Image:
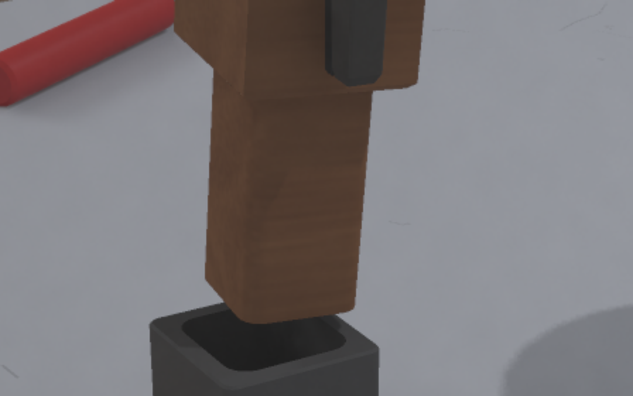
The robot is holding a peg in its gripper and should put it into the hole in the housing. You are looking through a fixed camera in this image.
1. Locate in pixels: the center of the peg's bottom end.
(279, 291)

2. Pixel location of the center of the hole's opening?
(263, 333)

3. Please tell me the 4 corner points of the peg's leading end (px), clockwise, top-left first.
(198, 272), (311, 258), (361, 310), (245, 326)

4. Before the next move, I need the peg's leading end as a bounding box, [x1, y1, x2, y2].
[198, 258, 361, 326]

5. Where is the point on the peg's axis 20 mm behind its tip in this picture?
(287, 160)

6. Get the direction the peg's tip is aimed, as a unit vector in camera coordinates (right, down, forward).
[-0.12, 0.86, 0.49]

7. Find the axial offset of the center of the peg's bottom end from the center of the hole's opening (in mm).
4.2

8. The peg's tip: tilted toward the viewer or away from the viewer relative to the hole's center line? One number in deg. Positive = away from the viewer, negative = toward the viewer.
+1

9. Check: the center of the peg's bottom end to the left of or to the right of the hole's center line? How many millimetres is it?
2.4 mm right

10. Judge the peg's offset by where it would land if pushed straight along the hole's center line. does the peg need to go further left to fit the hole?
yes

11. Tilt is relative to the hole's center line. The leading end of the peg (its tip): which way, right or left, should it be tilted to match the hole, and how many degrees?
Right, 4°

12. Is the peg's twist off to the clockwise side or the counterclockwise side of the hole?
clockwise

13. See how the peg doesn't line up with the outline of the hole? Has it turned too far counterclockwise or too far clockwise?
clockwise

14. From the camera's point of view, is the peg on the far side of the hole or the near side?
The far side
